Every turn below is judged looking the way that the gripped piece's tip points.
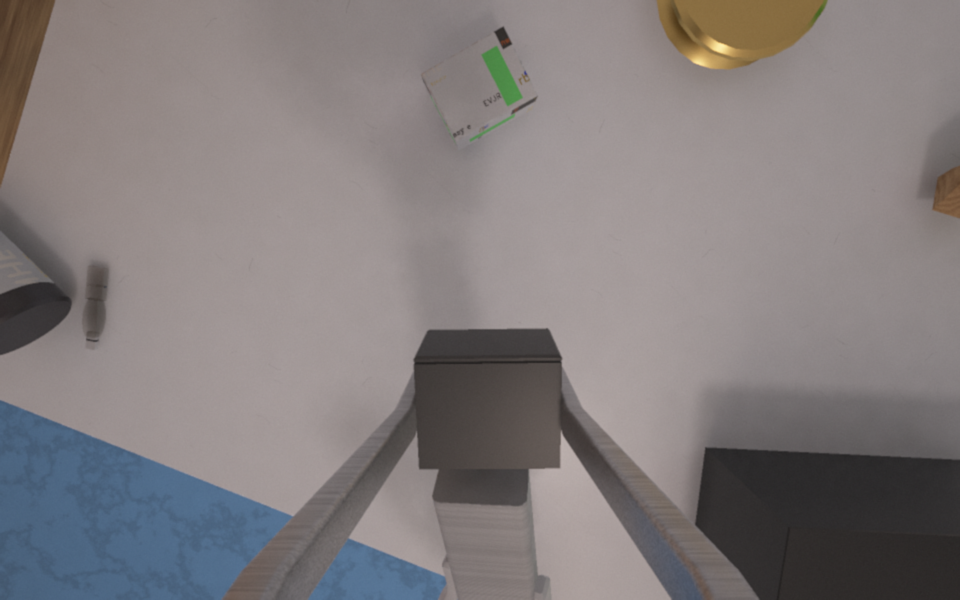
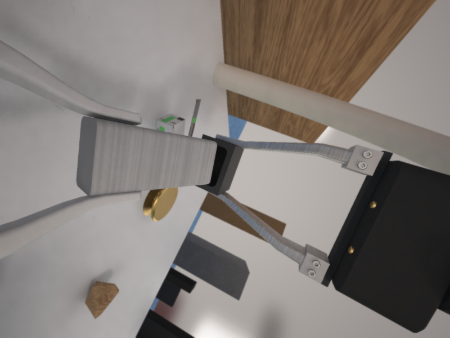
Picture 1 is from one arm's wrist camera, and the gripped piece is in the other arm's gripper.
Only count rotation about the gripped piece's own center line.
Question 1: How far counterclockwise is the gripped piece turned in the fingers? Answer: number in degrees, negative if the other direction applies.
-14
